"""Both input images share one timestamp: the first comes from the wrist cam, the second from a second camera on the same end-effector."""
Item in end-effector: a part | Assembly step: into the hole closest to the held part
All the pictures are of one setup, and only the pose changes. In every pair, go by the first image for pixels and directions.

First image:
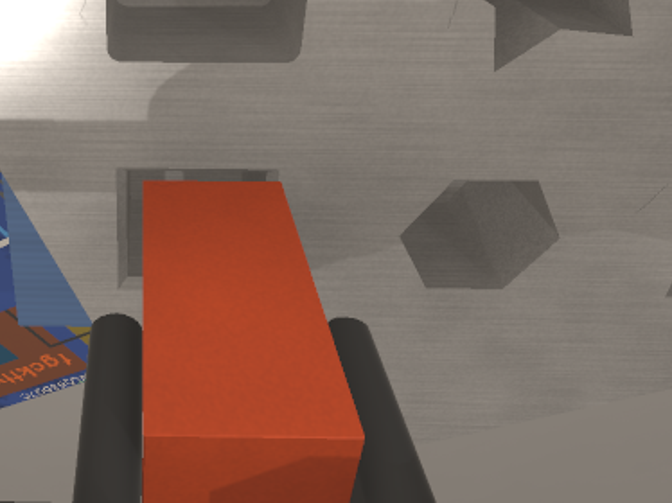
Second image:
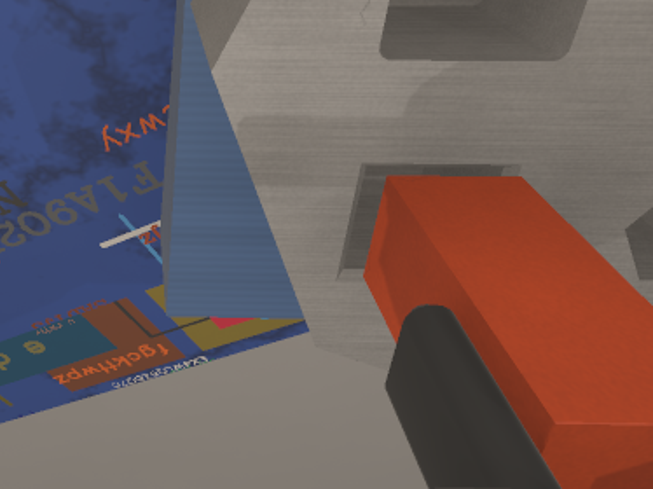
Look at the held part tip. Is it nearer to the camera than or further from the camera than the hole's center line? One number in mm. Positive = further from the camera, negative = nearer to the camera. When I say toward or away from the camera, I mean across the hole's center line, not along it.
0.5
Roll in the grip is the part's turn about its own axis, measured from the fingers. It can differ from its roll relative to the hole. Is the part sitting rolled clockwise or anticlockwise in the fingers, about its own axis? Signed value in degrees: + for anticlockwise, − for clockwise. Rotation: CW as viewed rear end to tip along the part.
0
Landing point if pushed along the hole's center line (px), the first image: (208, 233)

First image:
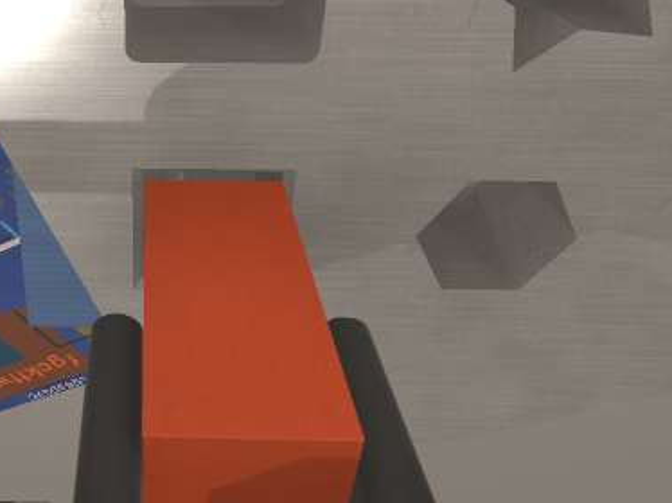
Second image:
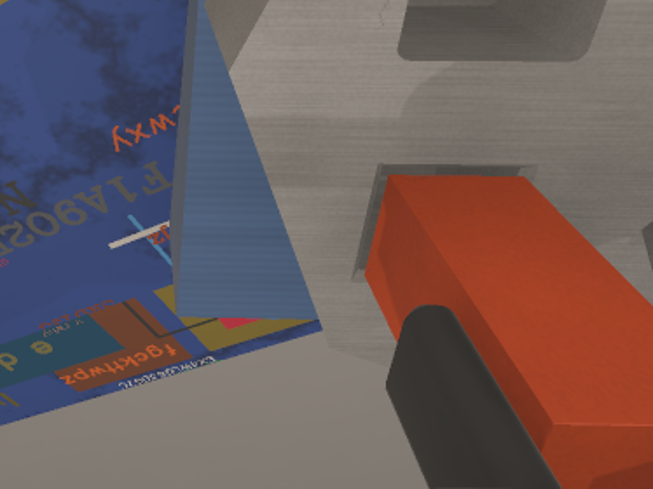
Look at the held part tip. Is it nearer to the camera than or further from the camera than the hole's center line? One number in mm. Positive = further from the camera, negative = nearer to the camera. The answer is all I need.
0.0
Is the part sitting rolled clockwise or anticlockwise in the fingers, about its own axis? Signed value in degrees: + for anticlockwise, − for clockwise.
0
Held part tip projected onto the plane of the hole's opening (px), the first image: (210, 233)

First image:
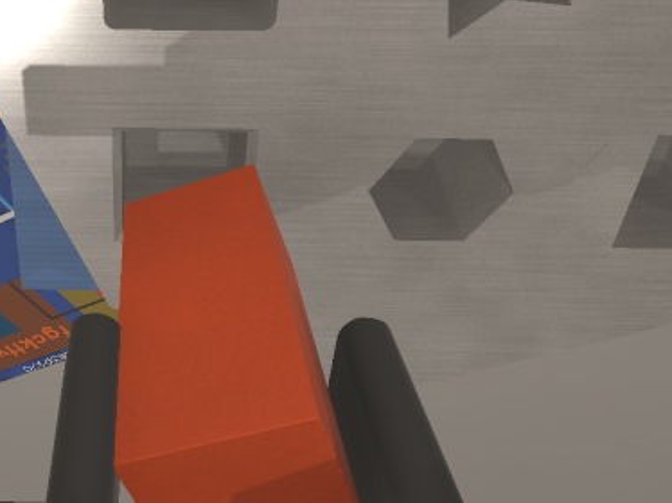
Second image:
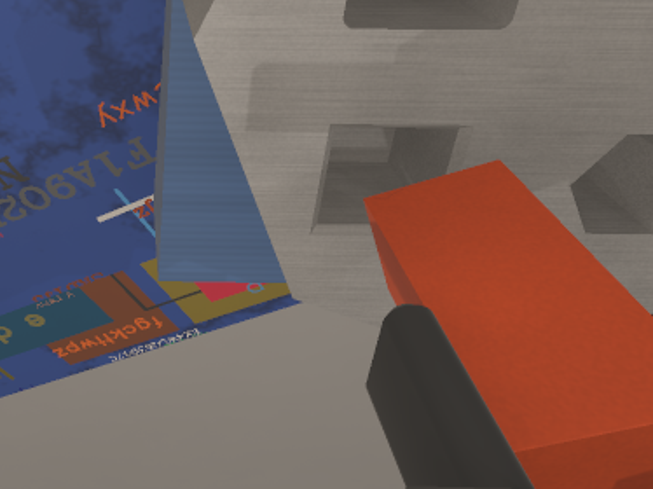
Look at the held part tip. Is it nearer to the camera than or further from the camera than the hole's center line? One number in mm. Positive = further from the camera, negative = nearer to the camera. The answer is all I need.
0.6
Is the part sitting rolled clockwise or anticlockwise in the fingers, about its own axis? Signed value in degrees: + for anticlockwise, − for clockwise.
22
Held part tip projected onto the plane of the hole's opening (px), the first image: (204, 189)
